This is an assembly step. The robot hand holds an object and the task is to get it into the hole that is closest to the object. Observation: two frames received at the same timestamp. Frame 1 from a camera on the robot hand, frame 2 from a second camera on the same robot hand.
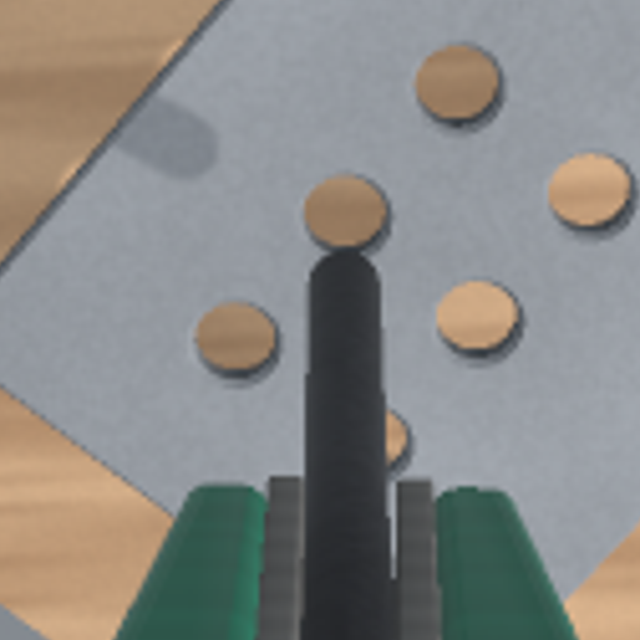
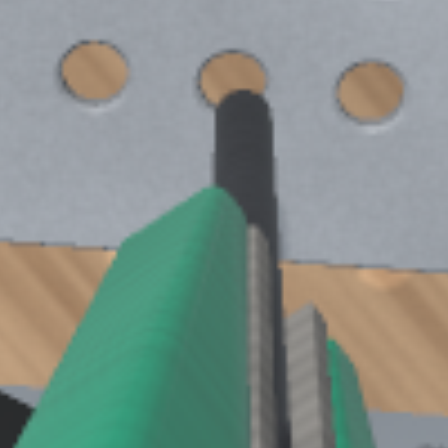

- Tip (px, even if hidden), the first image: [344, 281]
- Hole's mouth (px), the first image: [344, 218]
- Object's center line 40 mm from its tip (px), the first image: [346, 549]
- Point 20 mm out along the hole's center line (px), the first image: [342, 322]
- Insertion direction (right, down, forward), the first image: [0.00, -0.32, 0.95]
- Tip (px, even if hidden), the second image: [243, 114]
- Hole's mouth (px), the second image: [232, 86]
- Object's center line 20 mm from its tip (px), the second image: [245, 195]
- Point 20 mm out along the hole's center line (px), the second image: [232, 164]
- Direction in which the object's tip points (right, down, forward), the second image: [-0.01, -0.23, 0.97]
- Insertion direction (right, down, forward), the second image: [0.00, -0.24, 0.97]
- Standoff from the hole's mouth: 9.7 mm
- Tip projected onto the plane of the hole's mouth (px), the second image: [242, 79]
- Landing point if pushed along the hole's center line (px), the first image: [345, 233]

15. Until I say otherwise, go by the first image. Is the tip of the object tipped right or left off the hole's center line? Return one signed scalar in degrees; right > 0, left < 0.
-1

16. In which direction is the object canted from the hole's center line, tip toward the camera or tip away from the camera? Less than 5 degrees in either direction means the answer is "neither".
neither

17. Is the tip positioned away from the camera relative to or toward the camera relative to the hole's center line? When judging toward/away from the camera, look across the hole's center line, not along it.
Away

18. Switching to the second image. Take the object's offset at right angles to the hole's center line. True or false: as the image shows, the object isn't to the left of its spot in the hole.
True
